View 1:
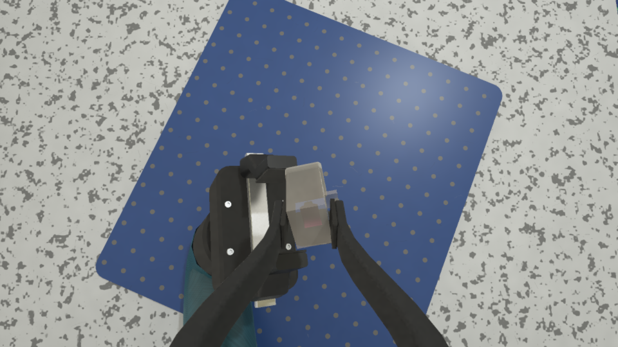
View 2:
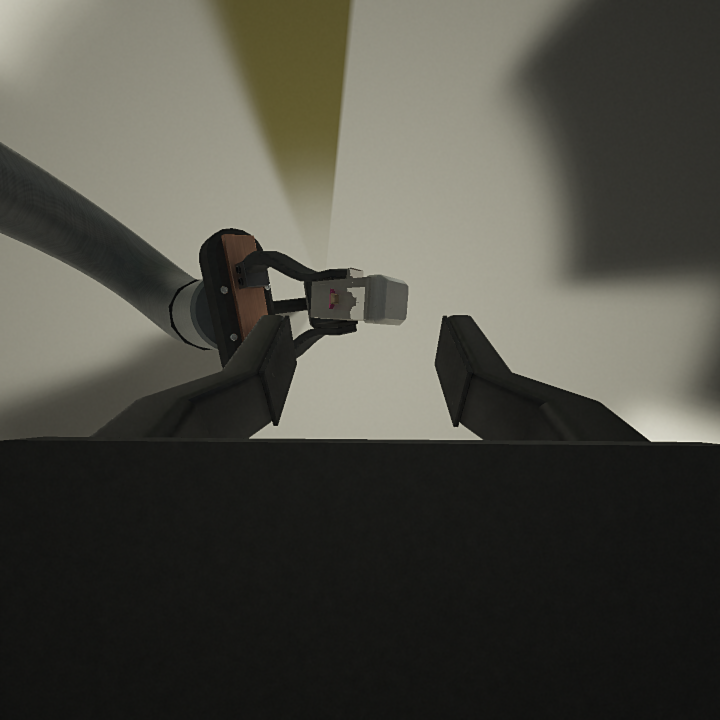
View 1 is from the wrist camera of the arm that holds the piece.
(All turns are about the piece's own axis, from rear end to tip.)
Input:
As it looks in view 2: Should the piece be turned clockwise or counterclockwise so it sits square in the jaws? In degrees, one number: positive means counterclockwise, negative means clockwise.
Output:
11
